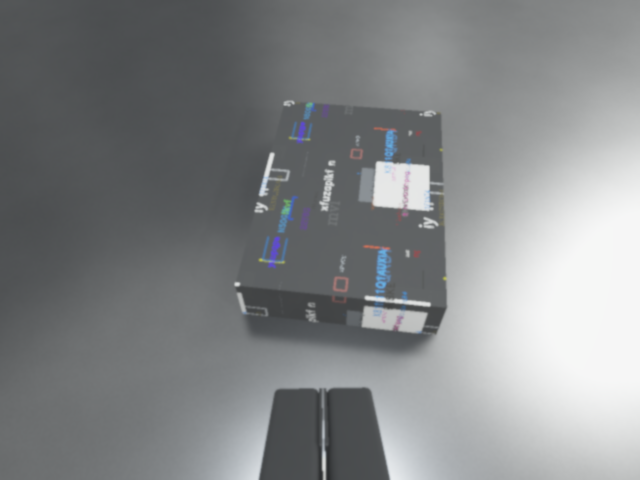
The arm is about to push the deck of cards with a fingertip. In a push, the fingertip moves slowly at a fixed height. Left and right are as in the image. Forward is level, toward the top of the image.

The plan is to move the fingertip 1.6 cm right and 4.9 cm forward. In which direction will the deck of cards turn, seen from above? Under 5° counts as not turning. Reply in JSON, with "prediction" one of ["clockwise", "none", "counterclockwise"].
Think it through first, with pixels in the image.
The push goes from [323, 422] to [374, 262].
In the image, it goes mostly up.
The center of mass is at [351, 203]. Projected to the push's height, it's at [351, 196].
The push's line passes right of the center of mass.
Pushing up, right of the center of mass, turns it counterclockwise.
Answer: {"prediction": "counterclockwise"}
